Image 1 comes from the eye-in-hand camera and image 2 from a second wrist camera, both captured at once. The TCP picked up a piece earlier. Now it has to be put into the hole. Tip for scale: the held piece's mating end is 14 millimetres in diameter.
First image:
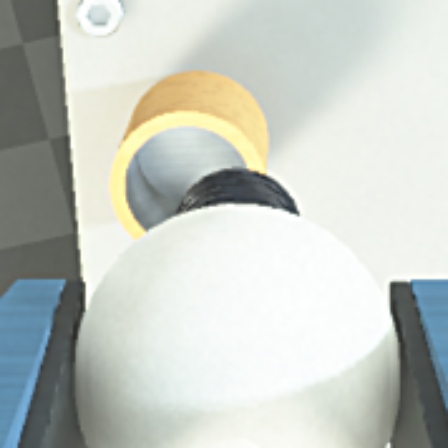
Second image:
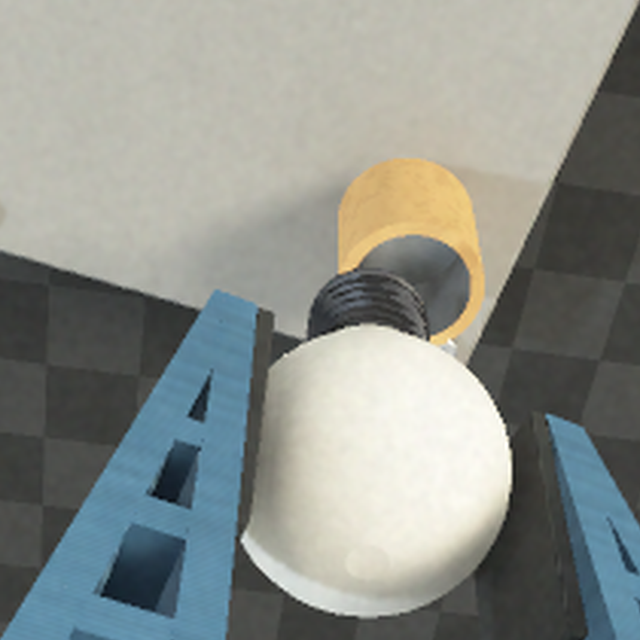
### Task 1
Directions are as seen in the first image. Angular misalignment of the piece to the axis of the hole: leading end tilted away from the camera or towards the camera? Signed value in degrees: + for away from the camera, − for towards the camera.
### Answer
-1
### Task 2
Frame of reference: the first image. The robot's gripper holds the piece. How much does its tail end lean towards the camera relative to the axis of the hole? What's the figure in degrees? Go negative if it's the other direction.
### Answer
-1
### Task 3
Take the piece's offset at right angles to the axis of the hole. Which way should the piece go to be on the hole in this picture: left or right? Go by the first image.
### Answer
left
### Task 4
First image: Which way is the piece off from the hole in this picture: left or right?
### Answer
right
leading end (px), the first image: x=237, y=225
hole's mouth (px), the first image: x=187, y=187
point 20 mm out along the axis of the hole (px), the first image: x=174, y=255
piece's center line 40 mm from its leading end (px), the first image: x=237, y=429
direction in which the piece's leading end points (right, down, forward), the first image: [0.00, -0.20, 0.98]
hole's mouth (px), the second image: x=411, y=288
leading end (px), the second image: x=368, y=318
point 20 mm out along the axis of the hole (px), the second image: x=419, y=378
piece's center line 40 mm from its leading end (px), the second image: x=367, y=531
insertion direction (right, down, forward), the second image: [-0.04, -0.60, 0.80]
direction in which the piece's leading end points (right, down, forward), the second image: [-0.02, -0.57, 0.82]
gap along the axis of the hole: 11.4 mm
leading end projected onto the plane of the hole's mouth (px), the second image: x=366, y=270
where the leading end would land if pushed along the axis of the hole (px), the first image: x=240, y=189
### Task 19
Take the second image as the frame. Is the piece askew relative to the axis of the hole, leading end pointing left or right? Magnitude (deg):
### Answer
right, 1°
